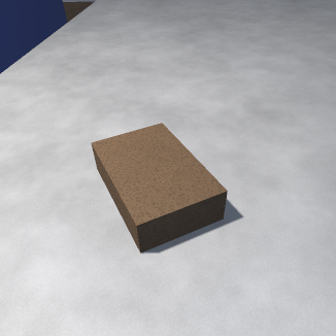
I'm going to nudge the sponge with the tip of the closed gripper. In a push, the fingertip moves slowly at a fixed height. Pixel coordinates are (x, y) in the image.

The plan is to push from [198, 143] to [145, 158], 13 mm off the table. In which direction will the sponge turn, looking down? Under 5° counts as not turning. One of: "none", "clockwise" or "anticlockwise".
anticlockwise
